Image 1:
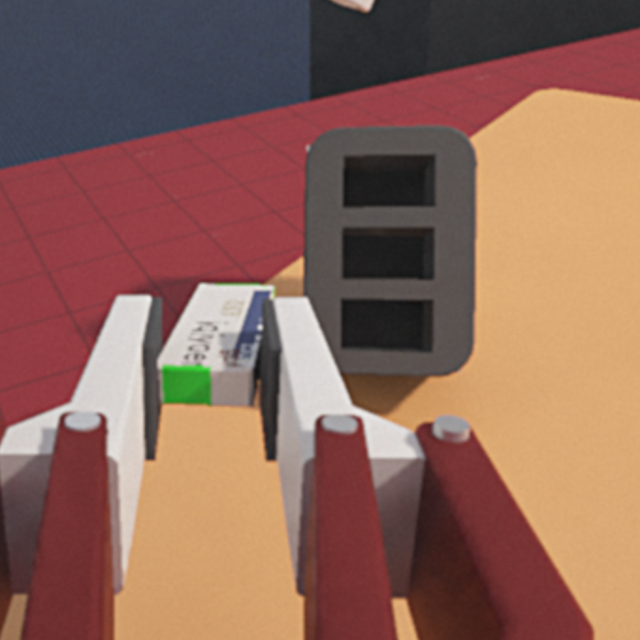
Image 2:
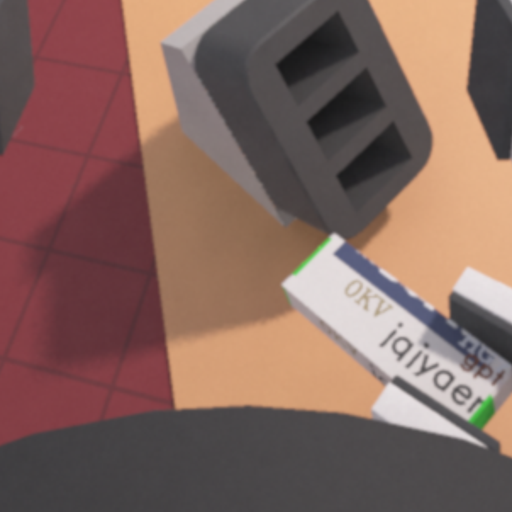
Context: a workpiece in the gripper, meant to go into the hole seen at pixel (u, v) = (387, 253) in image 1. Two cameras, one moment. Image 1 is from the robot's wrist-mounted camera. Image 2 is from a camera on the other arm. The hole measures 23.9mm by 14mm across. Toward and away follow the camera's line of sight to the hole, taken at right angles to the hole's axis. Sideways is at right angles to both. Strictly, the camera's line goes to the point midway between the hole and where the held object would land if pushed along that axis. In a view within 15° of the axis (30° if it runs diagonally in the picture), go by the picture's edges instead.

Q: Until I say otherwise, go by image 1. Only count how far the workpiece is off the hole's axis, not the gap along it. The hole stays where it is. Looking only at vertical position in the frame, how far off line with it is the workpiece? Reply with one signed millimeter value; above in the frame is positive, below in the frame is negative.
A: -13 mm
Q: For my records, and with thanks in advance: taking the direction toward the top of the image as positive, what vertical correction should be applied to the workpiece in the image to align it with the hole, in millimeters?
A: +13 mm
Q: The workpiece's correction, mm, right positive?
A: 38 mm
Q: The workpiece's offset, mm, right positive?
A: -38 mm
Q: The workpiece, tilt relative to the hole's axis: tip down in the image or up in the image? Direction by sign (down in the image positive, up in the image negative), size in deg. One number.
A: -19
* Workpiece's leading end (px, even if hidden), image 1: (237, 300)
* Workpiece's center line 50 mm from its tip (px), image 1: (206, 381)
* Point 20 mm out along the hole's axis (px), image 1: (393, 246)
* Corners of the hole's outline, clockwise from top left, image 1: (342, 226), (435, 226), (434, 280), (341, 279)
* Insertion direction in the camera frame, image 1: [0.16, 0.01, 0.99]
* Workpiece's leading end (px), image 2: (310, 266)
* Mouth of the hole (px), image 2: (347, 113)
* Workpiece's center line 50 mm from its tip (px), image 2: (478, 401)
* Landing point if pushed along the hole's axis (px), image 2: (270, 243)
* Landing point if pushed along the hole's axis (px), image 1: (245, 301)
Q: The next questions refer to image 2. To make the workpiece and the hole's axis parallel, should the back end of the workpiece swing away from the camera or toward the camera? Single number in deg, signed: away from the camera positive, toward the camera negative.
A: -16
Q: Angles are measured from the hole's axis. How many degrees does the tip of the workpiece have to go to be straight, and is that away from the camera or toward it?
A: 16°, away from the camera
